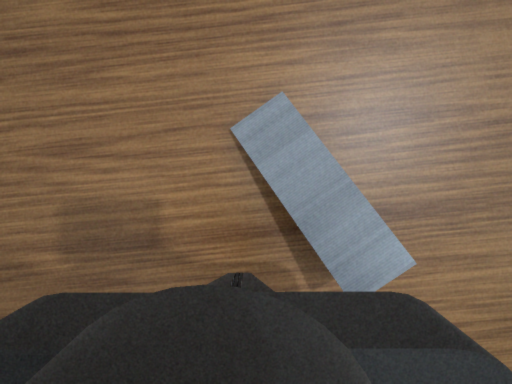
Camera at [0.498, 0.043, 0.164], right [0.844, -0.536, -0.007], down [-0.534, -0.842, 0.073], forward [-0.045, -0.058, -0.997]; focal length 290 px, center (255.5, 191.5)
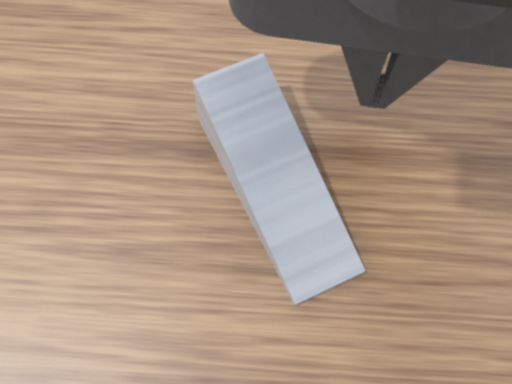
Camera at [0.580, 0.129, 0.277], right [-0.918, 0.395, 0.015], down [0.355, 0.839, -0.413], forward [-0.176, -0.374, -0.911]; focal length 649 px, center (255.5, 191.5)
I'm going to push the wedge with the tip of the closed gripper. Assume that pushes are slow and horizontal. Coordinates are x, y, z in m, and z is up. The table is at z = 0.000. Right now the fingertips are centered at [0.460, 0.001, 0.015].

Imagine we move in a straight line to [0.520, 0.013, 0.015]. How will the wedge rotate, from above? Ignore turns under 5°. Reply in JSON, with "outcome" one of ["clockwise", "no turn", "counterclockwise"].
{"outcome": "clockwise"}

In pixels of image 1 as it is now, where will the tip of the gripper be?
[324, 197]
